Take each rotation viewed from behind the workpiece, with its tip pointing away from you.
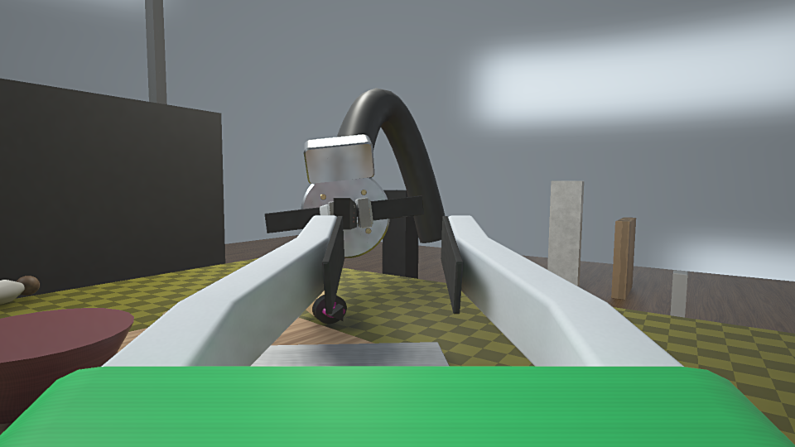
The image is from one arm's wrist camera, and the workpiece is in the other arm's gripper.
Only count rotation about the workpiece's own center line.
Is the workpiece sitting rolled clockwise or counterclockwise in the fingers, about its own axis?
Counterclockwise

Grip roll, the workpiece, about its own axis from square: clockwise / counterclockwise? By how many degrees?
7 degrees counterclockwise
